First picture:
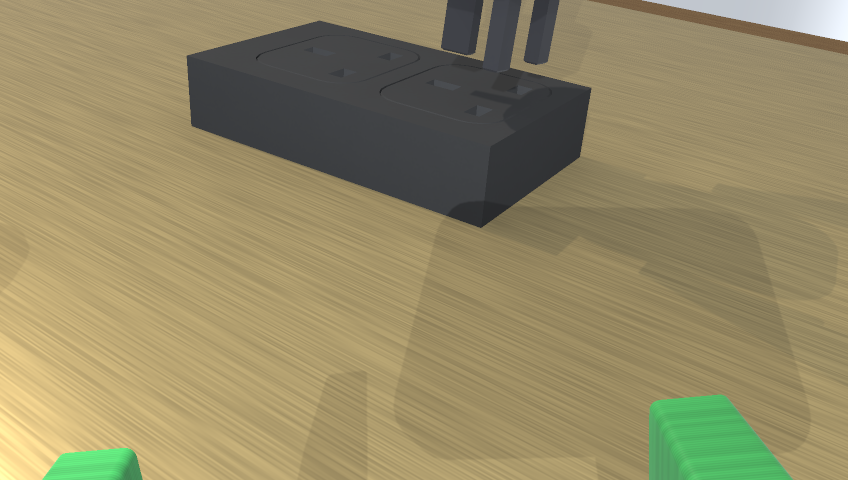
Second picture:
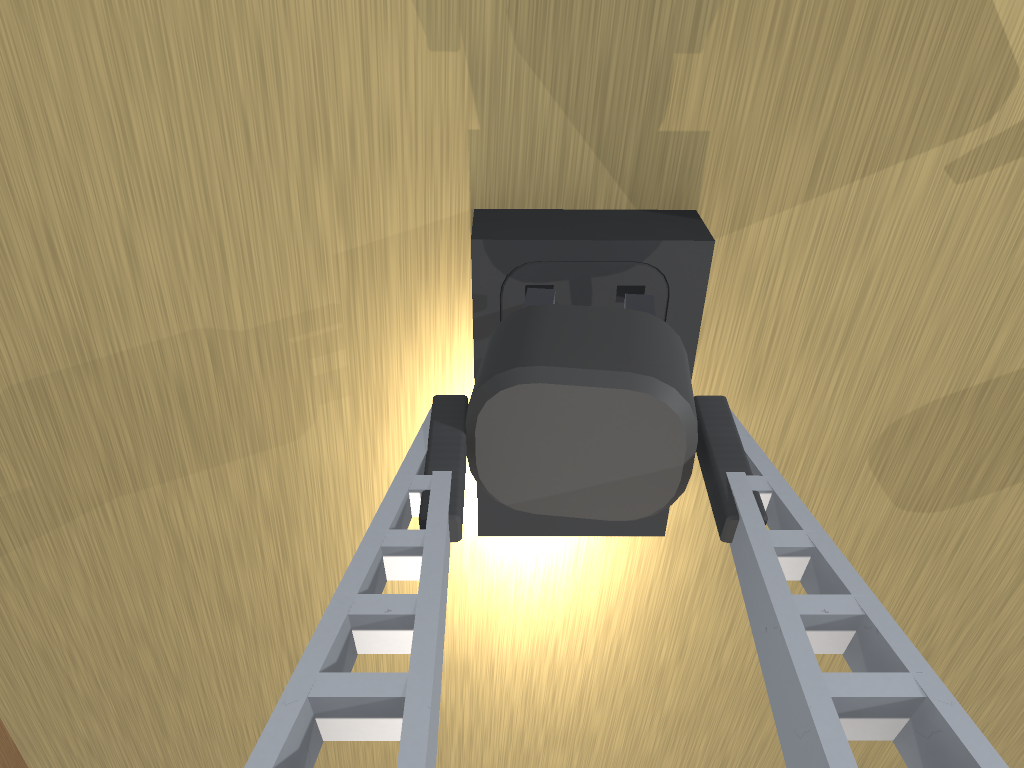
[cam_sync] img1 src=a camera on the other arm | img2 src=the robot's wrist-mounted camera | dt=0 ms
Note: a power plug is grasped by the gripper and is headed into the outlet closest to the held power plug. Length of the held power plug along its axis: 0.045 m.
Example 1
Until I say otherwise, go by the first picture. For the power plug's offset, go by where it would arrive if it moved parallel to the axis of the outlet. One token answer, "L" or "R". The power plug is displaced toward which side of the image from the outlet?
R
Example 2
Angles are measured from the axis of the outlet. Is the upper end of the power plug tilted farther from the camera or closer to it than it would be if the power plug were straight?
farther
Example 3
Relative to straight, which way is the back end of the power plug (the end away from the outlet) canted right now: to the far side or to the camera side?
Far side
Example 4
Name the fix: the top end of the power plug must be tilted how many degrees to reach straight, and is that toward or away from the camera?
6 degrees toward the camera
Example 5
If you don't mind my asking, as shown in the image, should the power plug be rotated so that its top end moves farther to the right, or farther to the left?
Its top end should move 3° farther to the left.
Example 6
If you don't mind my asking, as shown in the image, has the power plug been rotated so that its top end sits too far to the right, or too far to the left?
Its top end sits 3° too far to the right.
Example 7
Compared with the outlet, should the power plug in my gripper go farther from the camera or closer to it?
It should go farther from the camera.
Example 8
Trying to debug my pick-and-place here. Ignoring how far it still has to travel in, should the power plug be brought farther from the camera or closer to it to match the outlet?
Farther
